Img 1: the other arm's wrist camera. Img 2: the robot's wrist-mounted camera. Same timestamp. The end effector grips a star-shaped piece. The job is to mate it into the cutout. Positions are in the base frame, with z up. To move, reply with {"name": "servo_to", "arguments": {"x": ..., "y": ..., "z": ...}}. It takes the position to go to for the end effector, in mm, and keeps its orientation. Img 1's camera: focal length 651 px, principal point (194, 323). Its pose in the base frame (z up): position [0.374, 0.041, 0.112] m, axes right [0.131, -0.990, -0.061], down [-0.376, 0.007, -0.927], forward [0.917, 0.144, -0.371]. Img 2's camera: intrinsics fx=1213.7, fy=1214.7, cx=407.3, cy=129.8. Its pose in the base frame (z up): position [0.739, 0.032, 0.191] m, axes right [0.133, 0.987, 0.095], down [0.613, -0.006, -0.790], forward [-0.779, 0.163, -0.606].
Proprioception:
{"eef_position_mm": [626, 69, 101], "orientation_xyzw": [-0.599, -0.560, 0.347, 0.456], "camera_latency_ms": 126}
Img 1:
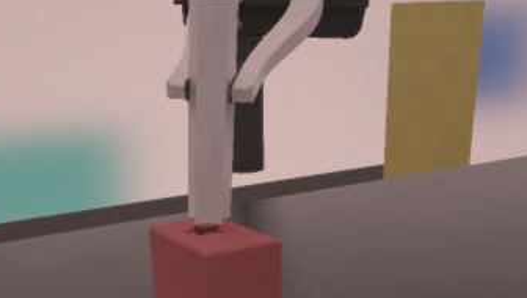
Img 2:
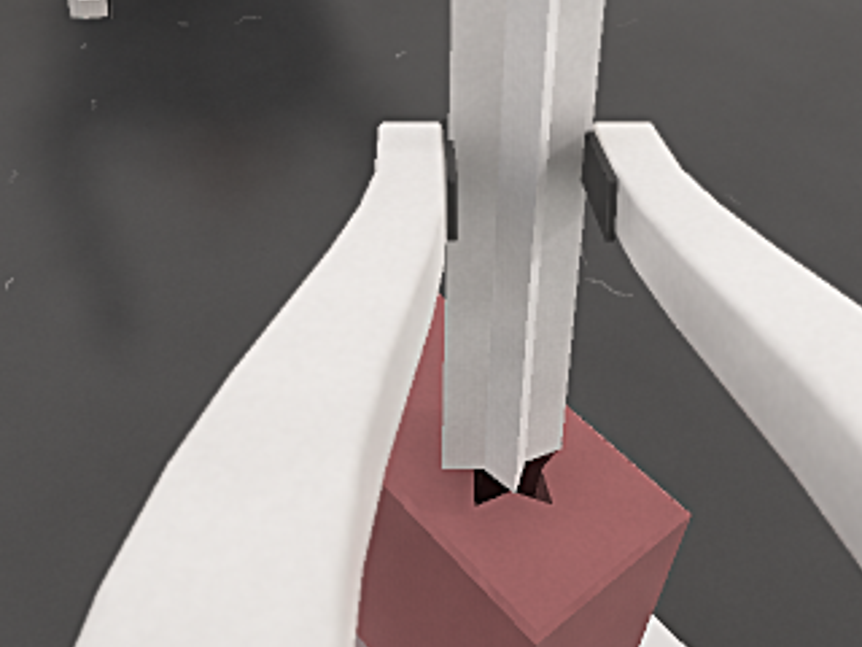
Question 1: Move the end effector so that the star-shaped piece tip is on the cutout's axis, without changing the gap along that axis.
{"name": "servo_to", "arguments": {"x": 625, "y": 71, "z": 101}}
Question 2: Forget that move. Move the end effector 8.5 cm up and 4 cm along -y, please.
{"name": "servo_to", "arguments": {"x": 626, "y": 29, "z": 186}}
